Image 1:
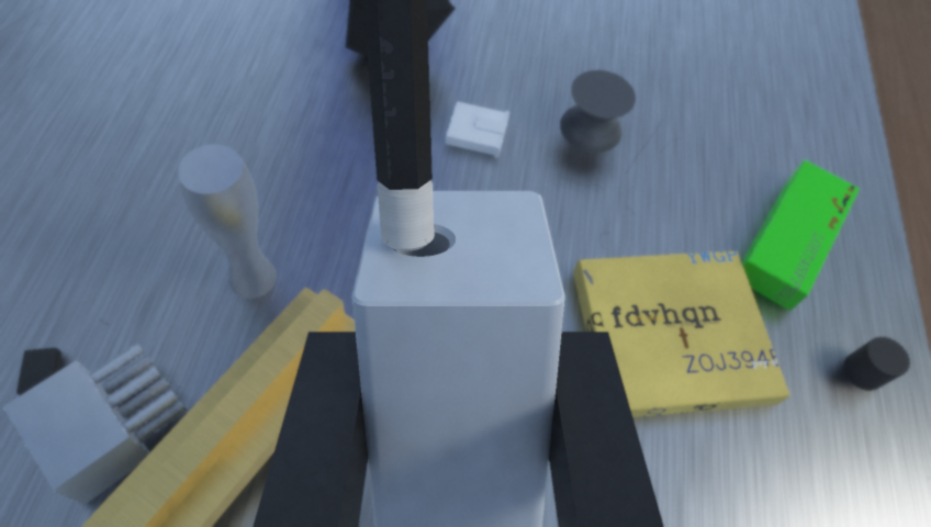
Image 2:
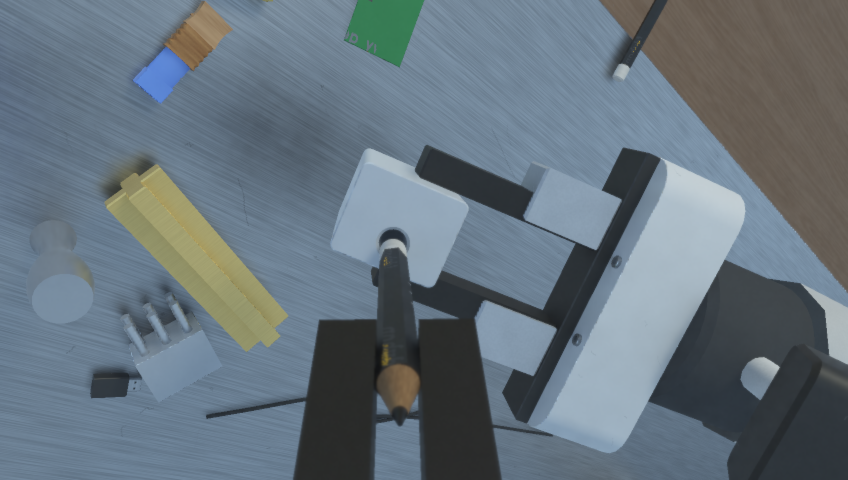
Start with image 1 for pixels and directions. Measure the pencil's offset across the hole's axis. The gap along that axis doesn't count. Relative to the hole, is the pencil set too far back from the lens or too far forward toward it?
Too far forward toward the lens, 0.8 mm.

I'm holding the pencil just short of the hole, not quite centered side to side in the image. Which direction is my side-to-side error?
Leftward.
